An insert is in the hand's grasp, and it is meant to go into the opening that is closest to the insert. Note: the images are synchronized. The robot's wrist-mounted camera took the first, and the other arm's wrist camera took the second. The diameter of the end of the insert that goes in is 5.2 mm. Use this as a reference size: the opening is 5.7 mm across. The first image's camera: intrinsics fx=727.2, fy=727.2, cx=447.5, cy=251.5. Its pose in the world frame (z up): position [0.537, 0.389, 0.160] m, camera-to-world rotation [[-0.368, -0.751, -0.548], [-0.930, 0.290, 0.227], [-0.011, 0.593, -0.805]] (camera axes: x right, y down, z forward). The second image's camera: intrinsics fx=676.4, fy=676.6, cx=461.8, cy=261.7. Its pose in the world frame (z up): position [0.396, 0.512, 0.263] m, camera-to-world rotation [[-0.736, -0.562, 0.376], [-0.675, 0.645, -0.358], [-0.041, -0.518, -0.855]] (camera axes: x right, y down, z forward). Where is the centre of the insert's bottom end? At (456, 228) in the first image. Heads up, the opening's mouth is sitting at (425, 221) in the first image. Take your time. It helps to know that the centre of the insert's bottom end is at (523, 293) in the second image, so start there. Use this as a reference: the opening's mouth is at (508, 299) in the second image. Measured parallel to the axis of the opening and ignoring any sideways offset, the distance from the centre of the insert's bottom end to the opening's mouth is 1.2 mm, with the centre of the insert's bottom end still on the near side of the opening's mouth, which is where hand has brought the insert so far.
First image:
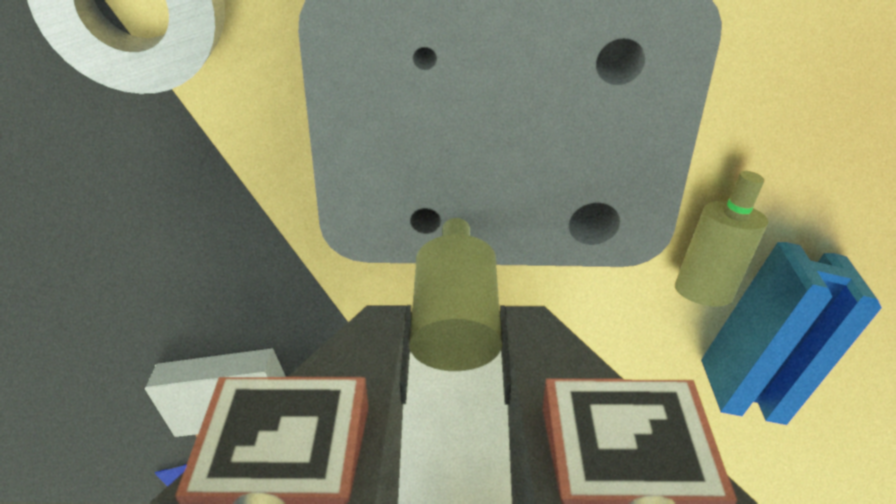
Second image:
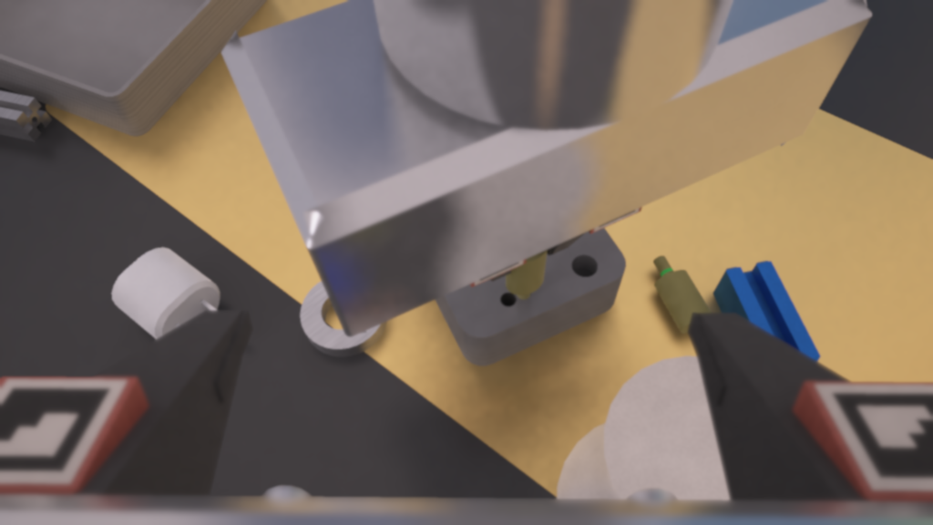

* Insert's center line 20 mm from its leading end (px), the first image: (455, 297)
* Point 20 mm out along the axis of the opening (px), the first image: (421, 288)
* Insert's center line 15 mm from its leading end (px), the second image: (525, 272)
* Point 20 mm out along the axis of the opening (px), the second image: (509, 271)
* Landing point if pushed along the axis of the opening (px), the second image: (523, 295)
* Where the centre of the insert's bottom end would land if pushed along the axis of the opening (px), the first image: (456, 225)
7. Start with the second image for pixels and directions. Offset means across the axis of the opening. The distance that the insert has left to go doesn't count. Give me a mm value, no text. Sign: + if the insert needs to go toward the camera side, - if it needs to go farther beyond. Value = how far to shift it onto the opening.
2.2
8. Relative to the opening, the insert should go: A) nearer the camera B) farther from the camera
A
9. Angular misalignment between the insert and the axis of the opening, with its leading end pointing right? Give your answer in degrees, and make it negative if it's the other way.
0
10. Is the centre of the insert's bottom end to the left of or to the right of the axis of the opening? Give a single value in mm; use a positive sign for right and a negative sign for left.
5.4
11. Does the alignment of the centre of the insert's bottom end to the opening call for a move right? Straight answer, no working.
No
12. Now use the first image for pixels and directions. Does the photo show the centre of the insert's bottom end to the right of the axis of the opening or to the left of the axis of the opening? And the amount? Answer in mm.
Right, 5.8 mm
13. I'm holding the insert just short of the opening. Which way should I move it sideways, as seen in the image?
Left.
